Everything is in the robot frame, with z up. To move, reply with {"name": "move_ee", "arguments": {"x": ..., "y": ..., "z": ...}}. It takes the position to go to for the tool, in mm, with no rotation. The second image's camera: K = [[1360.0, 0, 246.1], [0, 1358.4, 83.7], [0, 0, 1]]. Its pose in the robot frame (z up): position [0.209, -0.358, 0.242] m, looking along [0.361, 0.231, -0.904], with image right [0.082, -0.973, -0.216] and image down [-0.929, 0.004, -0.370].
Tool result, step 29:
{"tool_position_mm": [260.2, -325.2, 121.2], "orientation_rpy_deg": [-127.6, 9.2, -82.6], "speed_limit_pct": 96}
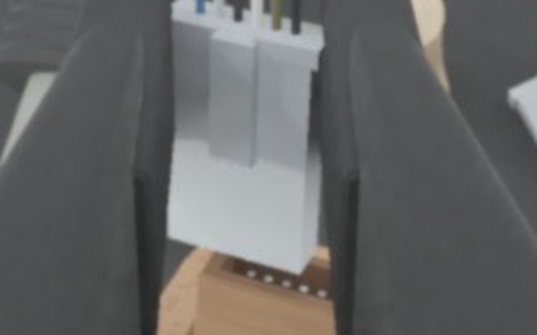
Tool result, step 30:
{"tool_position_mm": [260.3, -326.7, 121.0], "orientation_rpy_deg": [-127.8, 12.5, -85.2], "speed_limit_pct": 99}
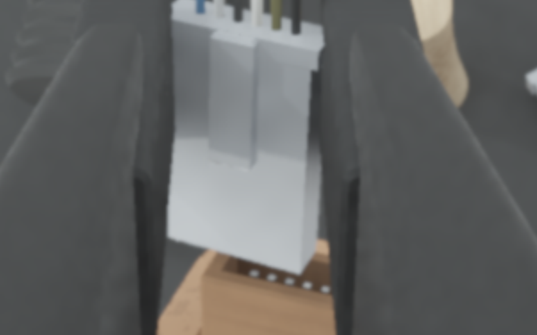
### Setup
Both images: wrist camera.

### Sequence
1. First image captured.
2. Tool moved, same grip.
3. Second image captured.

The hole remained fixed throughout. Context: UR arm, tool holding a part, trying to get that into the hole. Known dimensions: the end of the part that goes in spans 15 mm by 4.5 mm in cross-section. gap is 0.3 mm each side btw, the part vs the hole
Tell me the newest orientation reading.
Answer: [-127.8, 12.5, -85.2]
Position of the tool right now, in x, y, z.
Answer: [260.3, -326.7, 121.0]
